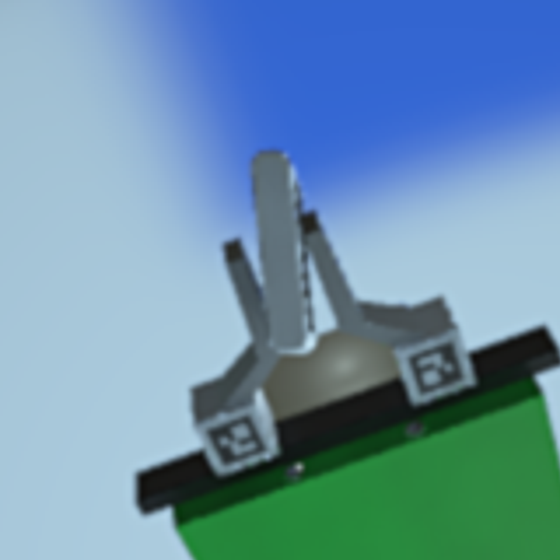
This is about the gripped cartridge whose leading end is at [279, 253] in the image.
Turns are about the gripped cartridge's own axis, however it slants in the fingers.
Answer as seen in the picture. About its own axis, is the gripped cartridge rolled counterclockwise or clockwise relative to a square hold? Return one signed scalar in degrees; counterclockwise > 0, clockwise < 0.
-15
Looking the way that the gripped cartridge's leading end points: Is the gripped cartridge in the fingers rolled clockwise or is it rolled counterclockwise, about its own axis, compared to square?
Counterclockwise
